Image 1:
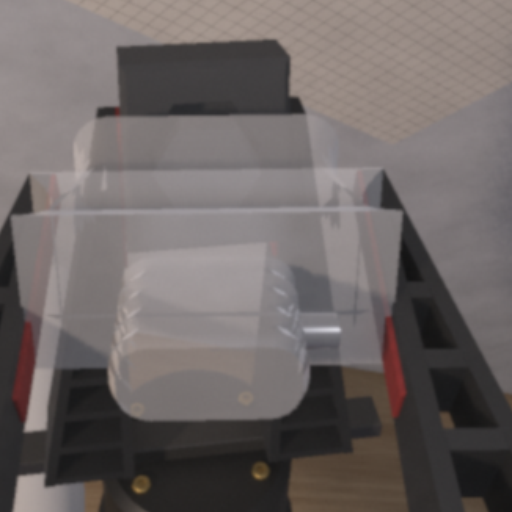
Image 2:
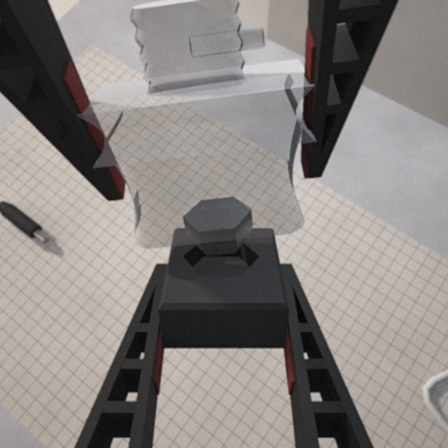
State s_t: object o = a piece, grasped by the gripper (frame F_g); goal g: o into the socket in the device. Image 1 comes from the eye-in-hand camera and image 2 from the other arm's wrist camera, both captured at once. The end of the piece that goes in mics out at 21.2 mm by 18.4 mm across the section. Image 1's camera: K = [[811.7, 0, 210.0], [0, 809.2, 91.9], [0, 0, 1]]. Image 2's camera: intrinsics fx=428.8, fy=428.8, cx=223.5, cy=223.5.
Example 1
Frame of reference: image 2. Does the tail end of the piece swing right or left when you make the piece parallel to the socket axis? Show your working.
Tip at (221, 240)
50 mm back along its center line: (196, 82)
If it were straight, that would be at (220, 78)
The difference has a component of 24.2 px left
At about 3.87 px/mm, that's 24.2 / 3.87 = 6.3 mm
Its tail end leans asin(6.3 / 50) = 7° that way, so its tip points right
Final answer: right
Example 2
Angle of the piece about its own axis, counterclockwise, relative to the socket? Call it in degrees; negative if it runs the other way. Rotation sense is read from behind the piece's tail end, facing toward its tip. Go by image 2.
0
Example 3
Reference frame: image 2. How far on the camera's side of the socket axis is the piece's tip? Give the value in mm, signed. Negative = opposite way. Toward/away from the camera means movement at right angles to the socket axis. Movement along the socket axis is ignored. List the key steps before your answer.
Image 2: tip at (221, 240), socket at (221, 256)
Image 1: tip at (206, 150), socket at (203, 150)
Let g be the gap along the axis, d the offset away from image 2's camera, and s the offset to the right in image 2
s ≈ 0.0 mm
In image 2 it looks 5.0 mm out along the axis: 0.83 g + 0.56 d = 5.0
In image 1 it looks 0.2 mm out along the axis: 0.4 g - 0.88 d + 0.25 s = 0.2
Solving: g = 4.7 mm, d = 1.9 mm
Final answer: -1.9
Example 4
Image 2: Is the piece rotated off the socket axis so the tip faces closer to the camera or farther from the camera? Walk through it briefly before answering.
If it were straight, the piece would be seen about 58° from end-on
It's seen about 55° from end-on
Its tail end leans 58 - 55 = 3° closer to the camera, so its tip points farther from the camera
Final answer: farther
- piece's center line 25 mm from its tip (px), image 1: (207, 211)
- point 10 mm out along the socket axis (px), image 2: (221, 229)
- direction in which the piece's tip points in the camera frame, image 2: [0.12, 0.83, 0.54]
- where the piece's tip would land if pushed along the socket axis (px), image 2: (221, 253)
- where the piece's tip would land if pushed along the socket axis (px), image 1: (203, 141)
